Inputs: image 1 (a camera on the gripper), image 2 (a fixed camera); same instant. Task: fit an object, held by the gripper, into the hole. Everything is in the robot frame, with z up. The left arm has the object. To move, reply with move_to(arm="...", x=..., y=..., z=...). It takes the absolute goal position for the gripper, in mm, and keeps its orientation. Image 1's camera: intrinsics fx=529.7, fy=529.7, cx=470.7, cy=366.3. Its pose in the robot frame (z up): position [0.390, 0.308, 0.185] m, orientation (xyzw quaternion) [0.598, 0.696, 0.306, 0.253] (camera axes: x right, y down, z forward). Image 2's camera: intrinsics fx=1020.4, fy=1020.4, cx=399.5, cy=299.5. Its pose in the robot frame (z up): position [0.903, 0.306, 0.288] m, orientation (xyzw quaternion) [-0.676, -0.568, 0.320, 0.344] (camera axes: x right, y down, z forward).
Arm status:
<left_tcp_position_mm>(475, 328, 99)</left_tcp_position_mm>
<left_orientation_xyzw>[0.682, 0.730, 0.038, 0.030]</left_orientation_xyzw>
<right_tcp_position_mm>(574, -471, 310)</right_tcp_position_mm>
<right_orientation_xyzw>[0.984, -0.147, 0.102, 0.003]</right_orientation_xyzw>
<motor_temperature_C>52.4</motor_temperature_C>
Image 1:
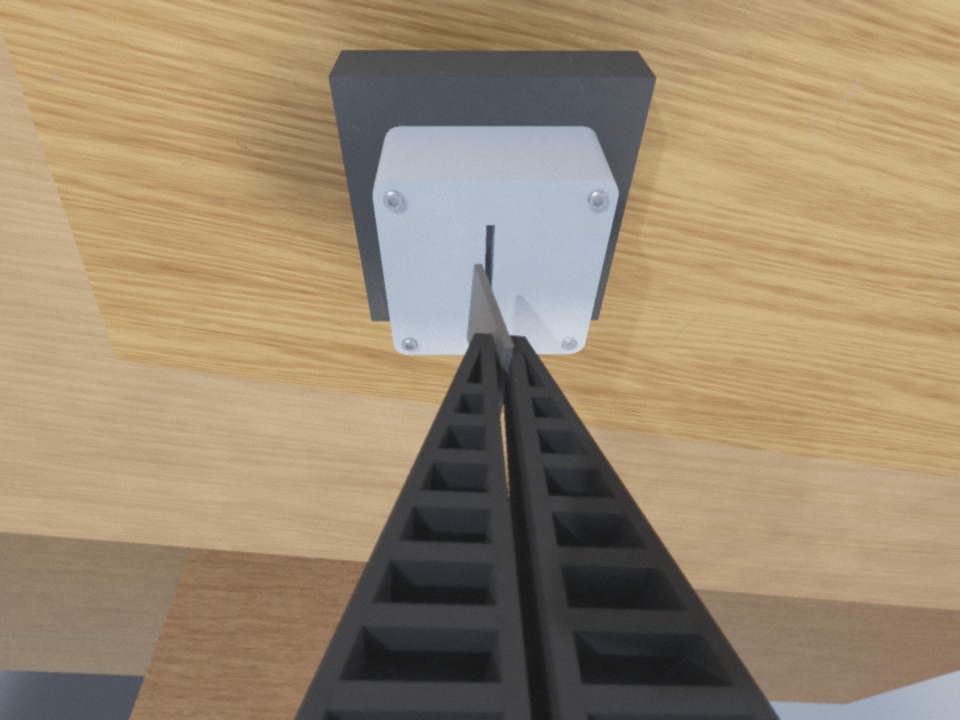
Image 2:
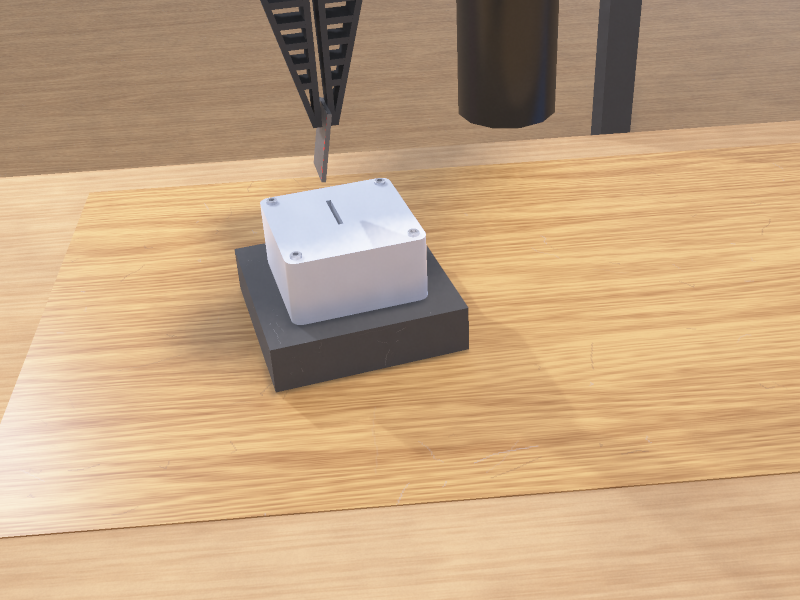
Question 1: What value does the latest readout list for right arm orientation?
[0.984, -0.147, 0.102, 0.003]
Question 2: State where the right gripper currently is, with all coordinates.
(574, -471, 310)
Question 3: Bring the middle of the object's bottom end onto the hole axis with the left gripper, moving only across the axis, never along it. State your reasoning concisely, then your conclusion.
Now at (475, 328, 99)
Move by (1, 5, 0)
x: 475 + 1 = 476
y: 328 + 5 = 333
z: 99 + 0 = 99
So: move_to(arm="left", x=476, y=333, z=99)
